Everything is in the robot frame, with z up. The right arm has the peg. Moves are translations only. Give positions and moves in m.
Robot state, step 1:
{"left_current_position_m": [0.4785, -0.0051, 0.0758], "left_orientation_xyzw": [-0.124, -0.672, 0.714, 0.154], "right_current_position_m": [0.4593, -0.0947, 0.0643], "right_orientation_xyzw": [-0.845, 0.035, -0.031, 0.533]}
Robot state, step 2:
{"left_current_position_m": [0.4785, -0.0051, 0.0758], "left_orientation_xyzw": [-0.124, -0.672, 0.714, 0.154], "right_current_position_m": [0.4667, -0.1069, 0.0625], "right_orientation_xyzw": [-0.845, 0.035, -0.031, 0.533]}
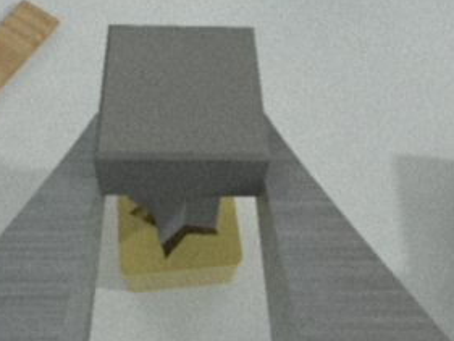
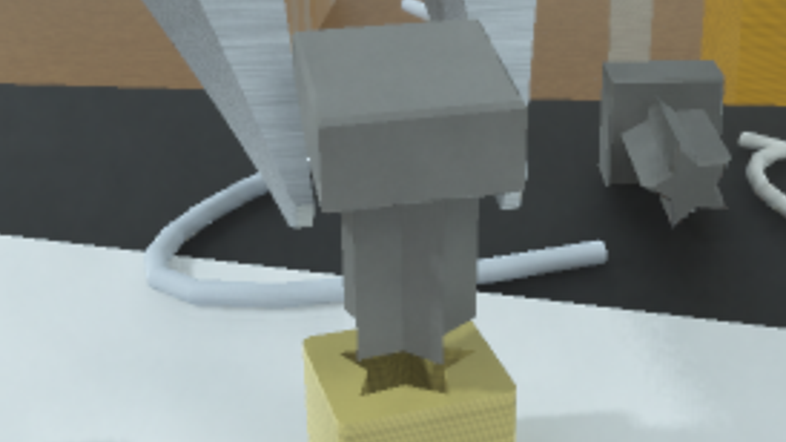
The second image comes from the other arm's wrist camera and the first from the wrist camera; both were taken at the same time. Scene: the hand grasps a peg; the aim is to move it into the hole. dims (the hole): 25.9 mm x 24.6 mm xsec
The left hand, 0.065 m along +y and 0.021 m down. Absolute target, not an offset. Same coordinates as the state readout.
[0.4785, 0.0599, 0.0548]

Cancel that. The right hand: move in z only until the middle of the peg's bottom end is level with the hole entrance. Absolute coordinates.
[0.4667, -0.1069, 0.0556]
